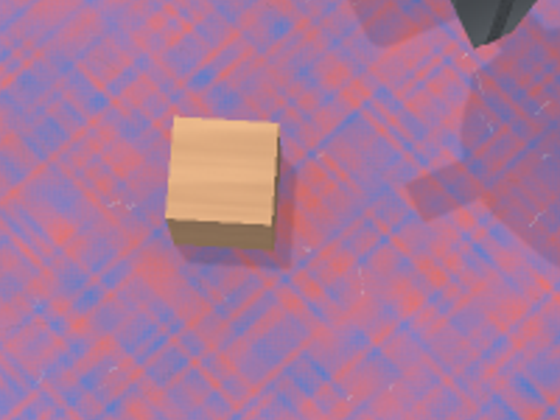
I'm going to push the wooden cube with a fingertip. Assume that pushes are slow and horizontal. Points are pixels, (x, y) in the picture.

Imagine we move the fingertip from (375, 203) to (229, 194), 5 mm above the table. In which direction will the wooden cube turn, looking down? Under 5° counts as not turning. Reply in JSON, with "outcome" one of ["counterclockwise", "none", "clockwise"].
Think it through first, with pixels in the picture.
In the picture, it goes mostly left.
The center of mass is at (225, 185). Projected to the push's height, it's at (227, 194).
The push's line passes through the center of mass.
Pushing left, through the center of mass, slides it with almost no turn.
Answer: {"outcome": "none"}
